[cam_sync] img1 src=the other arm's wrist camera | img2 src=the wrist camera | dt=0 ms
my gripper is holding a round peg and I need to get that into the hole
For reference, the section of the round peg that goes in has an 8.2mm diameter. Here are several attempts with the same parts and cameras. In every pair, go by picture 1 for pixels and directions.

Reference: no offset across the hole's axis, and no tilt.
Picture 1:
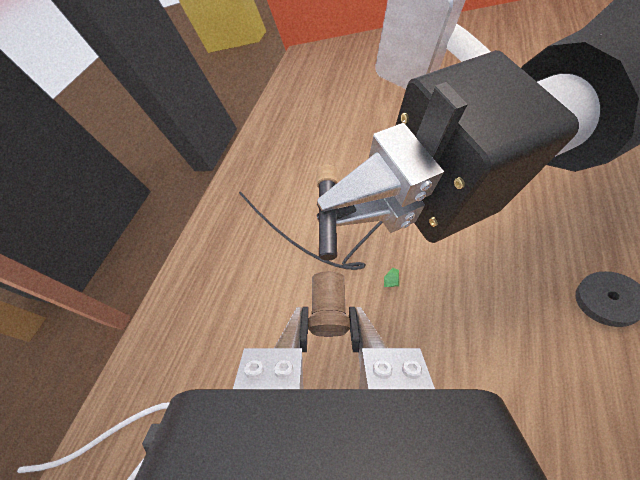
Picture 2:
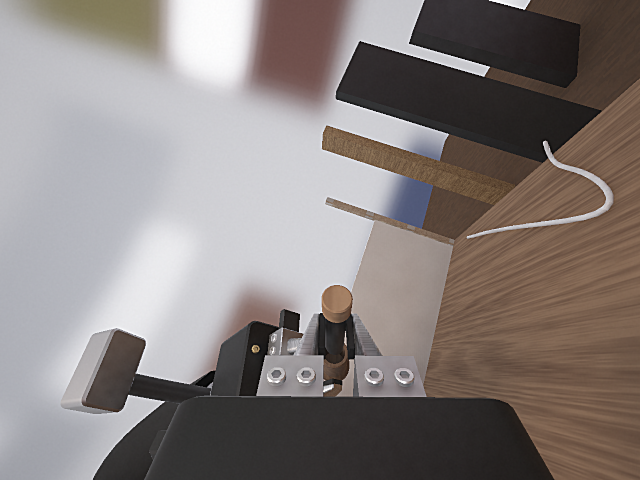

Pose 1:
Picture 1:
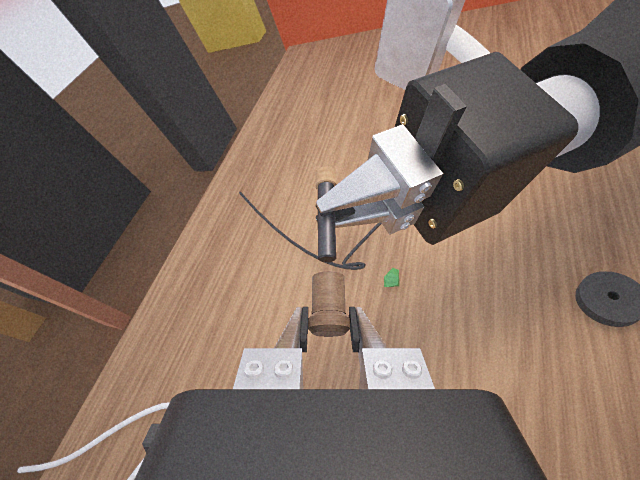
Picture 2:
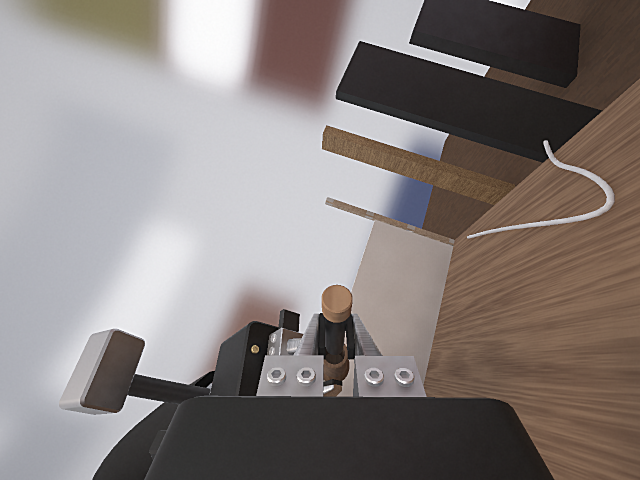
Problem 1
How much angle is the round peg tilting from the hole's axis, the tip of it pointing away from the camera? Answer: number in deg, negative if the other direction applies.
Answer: 0

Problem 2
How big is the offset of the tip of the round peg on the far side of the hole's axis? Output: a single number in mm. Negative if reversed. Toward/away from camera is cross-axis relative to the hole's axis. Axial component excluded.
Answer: 0.1

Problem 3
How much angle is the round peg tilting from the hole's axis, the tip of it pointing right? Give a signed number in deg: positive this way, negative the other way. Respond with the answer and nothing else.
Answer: 0
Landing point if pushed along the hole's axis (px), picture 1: [327, 276]
